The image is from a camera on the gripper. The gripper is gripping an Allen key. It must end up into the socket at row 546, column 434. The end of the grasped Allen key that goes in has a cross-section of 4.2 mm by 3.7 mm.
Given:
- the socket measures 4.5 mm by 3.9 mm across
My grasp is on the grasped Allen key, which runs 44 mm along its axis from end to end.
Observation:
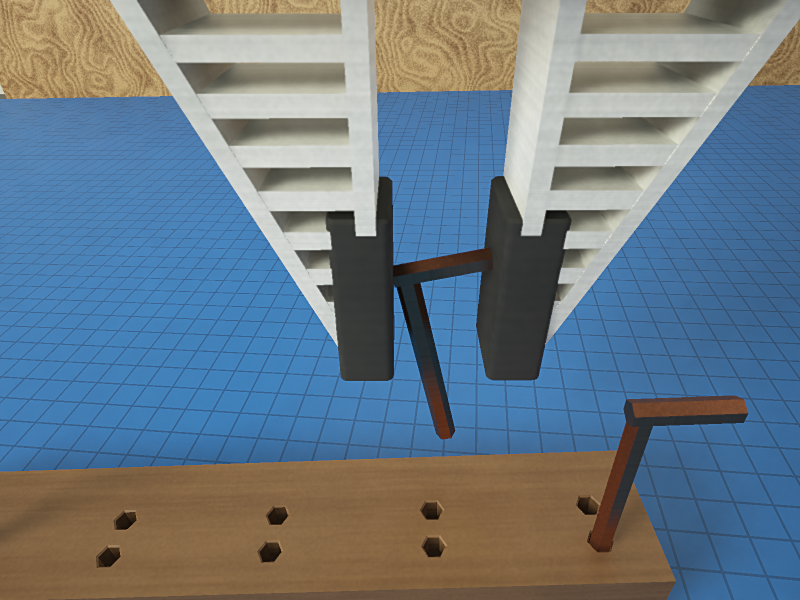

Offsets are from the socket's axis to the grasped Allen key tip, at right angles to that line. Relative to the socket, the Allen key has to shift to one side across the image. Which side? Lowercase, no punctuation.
left
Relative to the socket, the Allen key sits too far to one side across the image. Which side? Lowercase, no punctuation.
right
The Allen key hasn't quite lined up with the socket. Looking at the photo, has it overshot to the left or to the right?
It has overshot to the right.
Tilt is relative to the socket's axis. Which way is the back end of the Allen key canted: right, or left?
It's canted left.
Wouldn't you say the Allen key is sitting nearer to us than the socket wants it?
No
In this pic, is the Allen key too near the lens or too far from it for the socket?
Too far
